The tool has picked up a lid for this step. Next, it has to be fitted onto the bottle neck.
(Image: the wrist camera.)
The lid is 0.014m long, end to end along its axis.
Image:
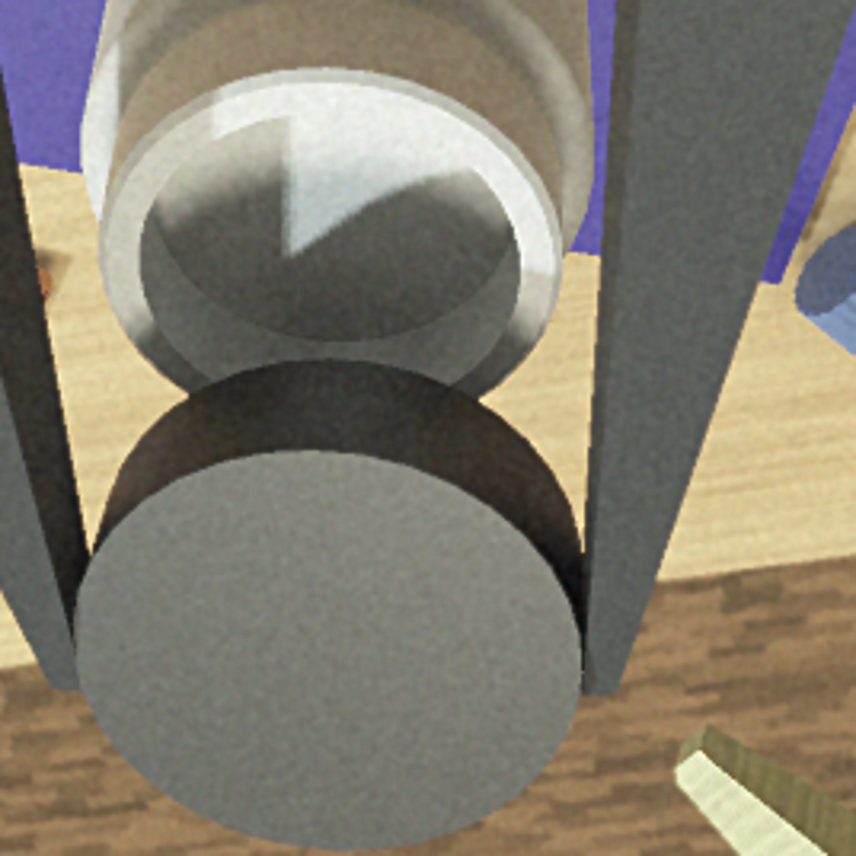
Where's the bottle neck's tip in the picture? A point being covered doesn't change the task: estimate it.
(329, 274)
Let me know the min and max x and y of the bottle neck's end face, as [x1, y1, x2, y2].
[106, 83, 552, 437]
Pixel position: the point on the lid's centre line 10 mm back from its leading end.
(329, 635)
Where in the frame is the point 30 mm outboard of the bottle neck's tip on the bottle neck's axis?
(309, 539)
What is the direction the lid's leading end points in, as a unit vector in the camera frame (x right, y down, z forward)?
[0.10, -0.64, 0.76]
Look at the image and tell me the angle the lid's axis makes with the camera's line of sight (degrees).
37
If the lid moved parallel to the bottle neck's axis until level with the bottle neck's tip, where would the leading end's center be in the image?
(344, 504)
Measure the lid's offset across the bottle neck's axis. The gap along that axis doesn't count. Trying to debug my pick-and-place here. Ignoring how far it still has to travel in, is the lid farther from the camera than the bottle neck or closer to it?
Farther
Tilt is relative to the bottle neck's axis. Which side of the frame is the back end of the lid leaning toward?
Left
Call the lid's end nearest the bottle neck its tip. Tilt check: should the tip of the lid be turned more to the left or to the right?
left
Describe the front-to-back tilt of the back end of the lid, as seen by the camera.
Leaning toward the camera
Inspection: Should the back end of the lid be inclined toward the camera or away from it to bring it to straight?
The back end should be inclined 10° away from the camera.
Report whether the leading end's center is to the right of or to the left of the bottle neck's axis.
Right
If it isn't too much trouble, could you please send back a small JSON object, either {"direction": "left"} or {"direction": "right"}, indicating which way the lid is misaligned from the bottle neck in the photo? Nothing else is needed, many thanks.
{"direction": "right"}
